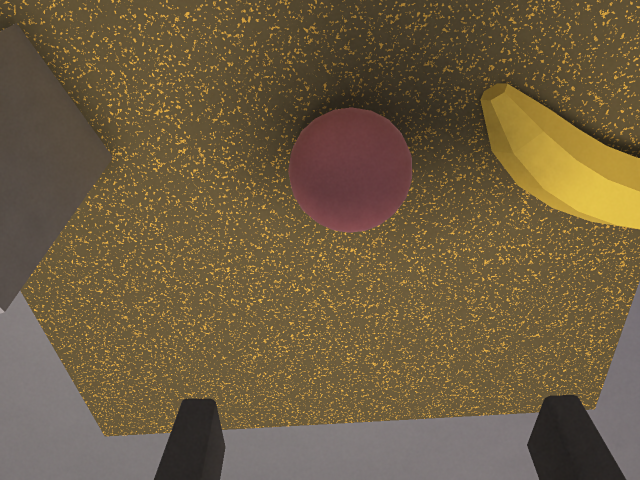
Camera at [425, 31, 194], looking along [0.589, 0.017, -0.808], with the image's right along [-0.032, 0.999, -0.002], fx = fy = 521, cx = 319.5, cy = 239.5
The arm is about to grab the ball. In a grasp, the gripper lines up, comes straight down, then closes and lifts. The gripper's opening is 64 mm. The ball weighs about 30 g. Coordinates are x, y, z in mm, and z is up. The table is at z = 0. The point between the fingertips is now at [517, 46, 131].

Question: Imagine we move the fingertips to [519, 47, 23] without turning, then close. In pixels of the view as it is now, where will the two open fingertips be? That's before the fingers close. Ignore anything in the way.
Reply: [268, 174] and [440, 171]

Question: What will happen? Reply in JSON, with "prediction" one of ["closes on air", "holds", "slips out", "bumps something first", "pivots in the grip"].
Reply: {"prediction": "holds"}

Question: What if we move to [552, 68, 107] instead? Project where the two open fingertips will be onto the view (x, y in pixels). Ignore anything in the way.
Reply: [324, 428] and [553, 426]

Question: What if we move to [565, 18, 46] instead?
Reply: [193, 306] and [358, 304]

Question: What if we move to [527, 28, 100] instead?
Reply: [174, 343] and [418, 341]

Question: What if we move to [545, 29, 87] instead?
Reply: [194, 351] and [405, 349]
